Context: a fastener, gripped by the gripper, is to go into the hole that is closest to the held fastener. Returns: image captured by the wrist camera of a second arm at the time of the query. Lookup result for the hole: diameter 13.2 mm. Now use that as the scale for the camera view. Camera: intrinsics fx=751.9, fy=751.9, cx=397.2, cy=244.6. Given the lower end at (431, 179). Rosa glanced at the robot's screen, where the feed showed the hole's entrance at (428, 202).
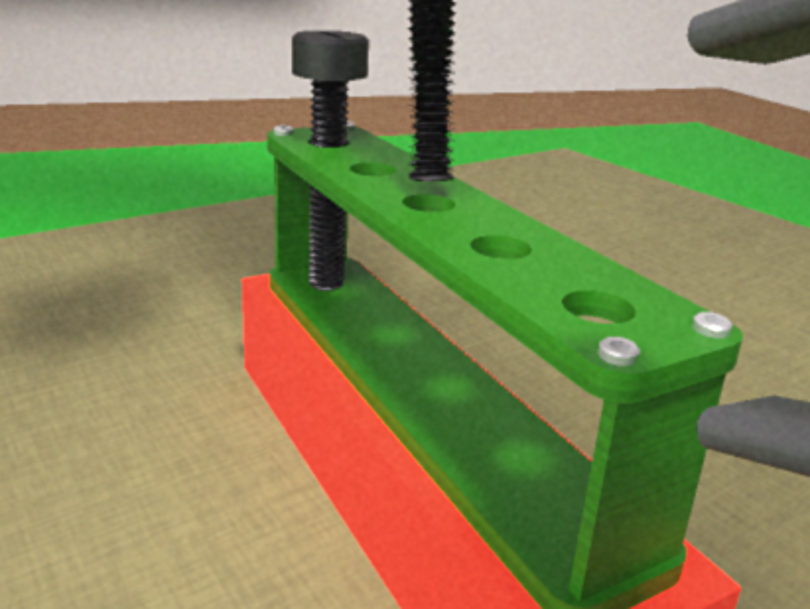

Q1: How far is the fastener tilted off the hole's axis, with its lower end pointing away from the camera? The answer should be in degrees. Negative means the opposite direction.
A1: -12
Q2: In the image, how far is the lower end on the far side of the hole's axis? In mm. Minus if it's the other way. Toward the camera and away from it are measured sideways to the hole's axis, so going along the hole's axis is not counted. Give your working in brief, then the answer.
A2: Lower end at (431, 179), hole at (428, 202)
Gap along the axis ≈ 4.5 mm
Pushed straight in, it lands at (430, 196)
Its miss has a component of 6.3 px away from the camera
Scale that way ≈ 1.3 px/mm
Offset = 6.3 / 1.3 = 4.8 mm
So: 4.8
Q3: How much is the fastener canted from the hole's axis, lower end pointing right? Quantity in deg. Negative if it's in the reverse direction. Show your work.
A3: Lower end at (431, 179)
30 mm back along its center line: (431, 56)
If it were straight, that would be at (440, 57)
The difference has a component of 8.6 px left
At about 4.19 px/mm, that's 8.6 / 4.19 = 2.1 mm
Its rear end leans asin(2.1 / 30) = 4° that way, so its lower end points right
So: 4
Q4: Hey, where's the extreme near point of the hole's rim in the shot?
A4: (427, 211)
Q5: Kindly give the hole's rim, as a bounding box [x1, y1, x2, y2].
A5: [402, 194, 455, 212]
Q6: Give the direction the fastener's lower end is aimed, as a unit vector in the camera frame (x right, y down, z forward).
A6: [0.01, 0.99, 0.17]
